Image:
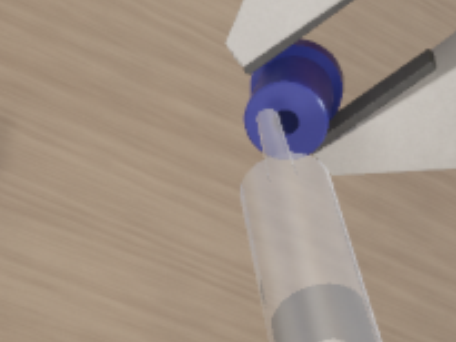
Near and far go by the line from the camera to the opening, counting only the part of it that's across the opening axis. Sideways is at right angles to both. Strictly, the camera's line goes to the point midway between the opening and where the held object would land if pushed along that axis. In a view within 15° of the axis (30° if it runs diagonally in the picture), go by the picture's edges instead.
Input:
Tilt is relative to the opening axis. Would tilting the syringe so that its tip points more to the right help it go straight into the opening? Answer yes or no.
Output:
yes
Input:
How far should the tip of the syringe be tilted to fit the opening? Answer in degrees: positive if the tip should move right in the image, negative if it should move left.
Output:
+20°
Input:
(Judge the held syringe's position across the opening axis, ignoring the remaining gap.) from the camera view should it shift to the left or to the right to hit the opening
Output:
to the right
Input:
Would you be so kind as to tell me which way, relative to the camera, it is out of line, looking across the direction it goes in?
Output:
Toward the camera
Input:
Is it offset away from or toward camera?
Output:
Toward
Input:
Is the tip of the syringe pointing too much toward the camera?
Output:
Yes
